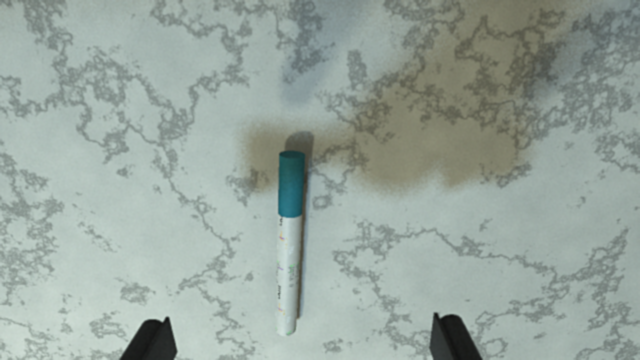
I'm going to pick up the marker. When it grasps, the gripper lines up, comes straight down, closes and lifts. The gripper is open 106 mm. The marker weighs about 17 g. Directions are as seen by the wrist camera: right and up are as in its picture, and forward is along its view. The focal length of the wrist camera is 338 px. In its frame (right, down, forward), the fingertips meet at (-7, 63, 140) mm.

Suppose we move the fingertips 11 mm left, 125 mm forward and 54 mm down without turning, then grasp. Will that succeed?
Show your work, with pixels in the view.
Open fingertips: (228, 329) and (364, 327)
Their height above the table: 5 mm
Way in: clear.
The fingers overlap it by 11 mm from their tips.
Width at the pads: 15 mm
Once gripped, the pads press on it head-on.
Weight: about 17 g
Center of mass: (288, 250), 69 mm horizontally from the middle of where it's gripped
The pads can hold that.
Answer: Yes.

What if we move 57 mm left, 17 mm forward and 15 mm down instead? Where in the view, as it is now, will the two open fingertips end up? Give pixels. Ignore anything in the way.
(66, 350) and (294, 347)

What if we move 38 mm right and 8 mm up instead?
(266, 315) and (524, 311)
